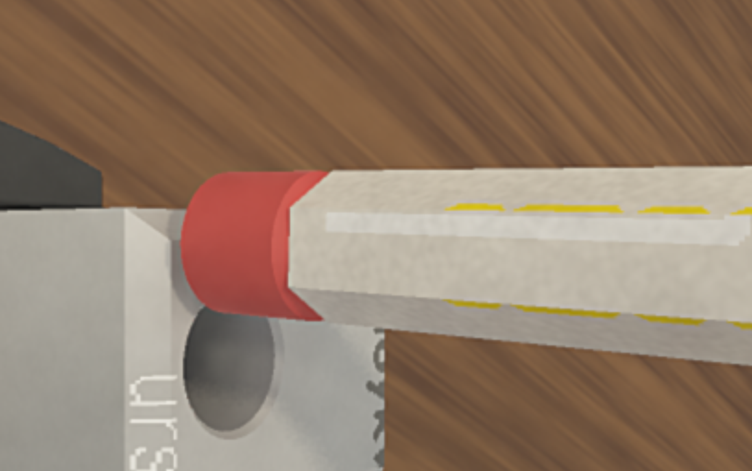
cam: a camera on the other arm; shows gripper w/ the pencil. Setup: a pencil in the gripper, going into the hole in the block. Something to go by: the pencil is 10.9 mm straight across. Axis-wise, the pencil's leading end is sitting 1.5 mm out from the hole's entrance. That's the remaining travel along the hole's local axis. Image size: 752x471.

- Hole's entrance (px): [236, 361]
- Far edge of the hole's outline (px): [280, 361]
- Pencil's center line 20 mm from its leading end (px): [442, 252]
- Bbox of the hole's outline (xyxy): [188, 292, 279, 432]
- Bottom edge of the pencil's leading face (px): [216, 298]
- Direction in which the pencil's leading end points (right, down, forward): [-0.76, -0.03, 0.64]
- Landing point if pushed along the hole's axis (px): [205, 242]

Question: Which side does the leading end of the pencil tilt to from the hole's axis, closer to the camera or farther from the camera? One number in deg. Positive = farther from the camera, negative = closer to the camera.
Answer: 0

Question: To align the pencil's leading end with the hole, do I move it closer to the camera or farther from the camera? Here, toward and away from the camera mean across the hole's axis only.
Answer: Farther

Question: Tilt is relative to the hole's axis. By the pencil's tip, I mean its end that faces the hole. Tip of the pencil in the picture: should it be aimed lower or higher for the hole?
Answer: lower

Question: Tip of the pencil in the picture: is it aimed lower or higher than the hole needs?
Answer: higher
